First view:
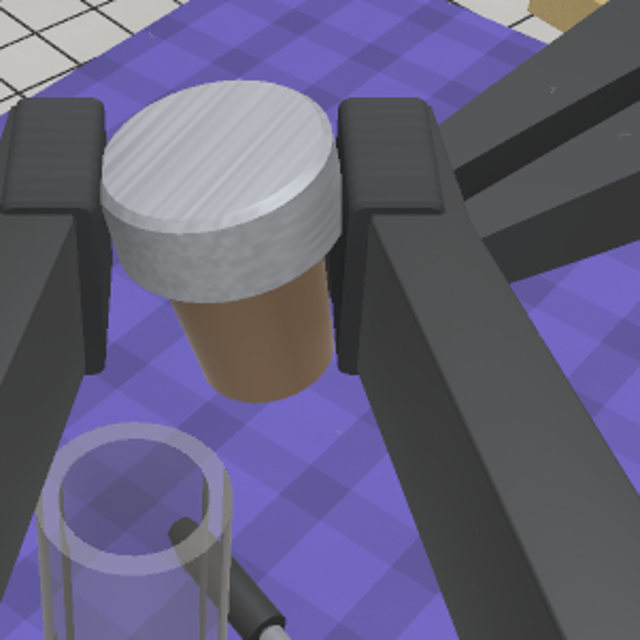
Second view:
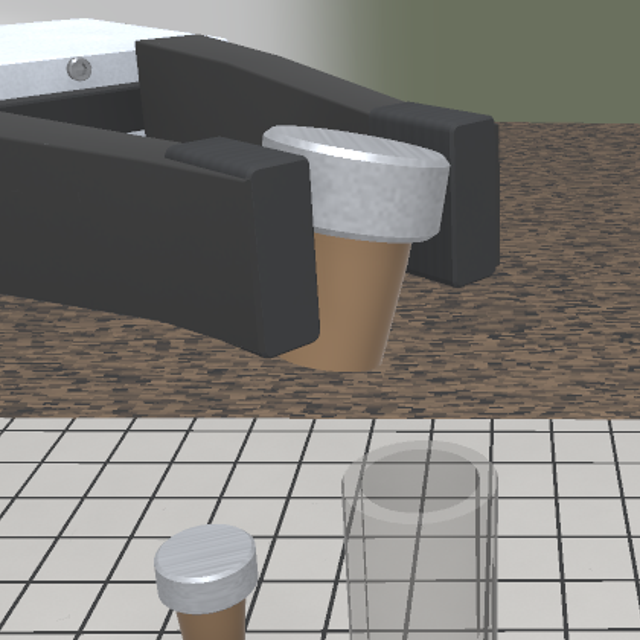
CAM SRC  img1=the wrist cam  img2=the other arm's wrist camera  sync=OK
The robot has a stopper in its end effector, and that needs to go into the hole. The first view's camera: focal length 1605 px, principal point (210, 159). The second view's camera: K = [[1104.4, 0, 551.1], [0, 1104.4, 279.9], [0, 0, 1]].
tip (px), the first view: (267, 354)
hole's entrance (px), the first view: (134, 495)
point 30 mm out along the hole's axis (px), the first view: (132, 329)
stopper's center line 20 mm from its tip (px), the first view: (232, 228)
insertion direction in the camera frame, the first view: [-0.02, 0.79, 0.61]
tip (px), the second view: (327, 354)
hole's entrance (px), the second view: (420, 479)
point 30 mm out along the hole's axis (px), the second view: (416, 314)
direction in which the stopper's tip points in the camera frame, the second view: [-0.18, 0.96, 0.19]
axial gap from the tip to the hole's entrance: 28.2 mm
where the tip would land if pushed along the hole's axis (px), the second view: (336, 516)
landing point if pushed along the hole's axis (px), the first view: (258, 508)
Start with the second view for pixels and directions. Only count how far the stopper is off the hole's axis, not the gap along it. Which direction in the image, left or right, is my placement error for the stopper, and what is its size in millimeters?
Left, 13.5 mm
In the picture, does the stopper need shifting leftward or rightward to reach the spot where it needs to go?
It needs shifting rightward.
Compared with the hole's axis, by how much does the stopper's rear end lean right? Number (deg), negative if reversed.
11
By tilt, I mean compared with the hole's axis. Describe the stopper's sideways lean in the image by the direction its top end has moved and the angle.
Right, 11°
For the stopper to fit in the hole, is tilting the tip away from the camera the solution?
Yes
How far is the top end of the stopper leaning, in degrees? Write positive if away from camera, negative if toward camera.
+9°
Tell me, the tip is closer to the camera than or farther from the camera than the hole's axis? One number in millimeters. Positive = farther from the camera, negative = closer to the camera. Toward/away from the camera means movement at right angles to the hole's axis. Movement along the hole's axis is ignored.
-9.2
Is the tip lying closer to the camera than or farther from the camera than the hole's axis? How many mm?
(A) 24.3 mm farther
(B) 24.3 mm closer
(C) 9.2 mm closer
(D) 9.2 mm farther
C
